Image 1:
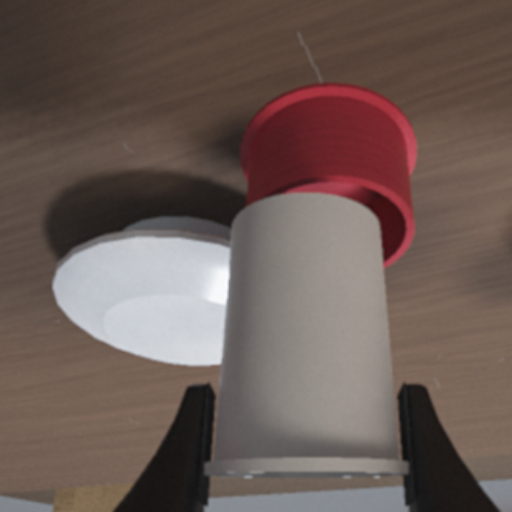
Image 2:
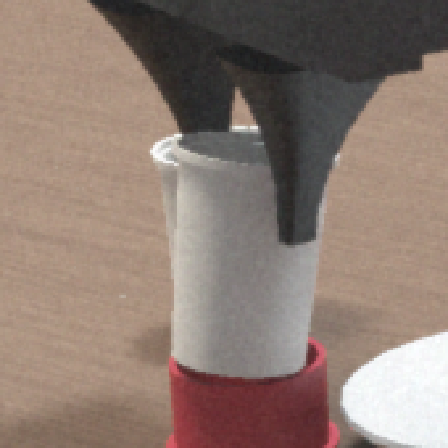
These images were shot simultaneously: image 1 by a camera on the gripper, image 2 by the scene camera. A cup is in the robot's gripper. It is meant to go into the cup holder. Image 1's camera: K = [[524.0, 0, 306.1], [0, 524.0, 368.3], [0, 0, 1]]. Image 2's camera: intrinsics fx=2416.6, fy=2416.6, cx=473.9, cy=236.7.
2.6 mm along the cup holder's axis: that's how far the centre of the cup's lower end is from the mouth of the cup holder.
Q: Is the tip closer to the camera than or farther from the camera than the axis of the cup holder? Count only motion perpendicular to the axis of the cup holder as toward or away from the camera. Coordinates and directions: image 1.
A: Closer

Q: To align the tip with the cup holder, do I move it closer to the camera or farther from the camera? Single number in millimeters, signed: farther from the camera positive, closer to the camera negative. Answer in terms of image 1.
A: 4.7

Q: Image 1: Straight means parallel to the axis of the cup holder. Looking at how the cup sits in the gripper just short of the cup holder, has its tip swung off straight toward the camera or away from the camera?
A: Its tip has swung 9.4° toward the camera.

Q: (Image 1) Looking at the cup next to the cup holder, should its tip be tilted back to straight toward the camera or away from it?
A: Its tip should be tilted back away from the camera.
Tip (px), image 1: (305,233)
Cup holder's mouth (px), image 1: (329,236)
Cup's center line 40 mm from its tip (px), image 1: (306,427)
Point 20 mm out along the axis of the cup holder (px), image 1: (330,318)
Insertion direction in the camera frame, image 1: [0.00, -0.92, 0.39]
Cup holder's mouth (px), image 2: (247,357)
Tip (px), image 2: (238,357)
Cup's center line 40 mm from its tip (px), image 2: (252,186)
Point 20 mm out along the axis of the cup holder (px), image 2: (241,275)
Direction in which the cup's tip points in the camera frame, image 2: [-0.10, 0.97, 0.23]
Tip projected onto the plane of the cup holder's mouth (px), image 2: (239,368)
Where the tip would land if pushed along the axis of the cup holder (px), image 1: (305,223)
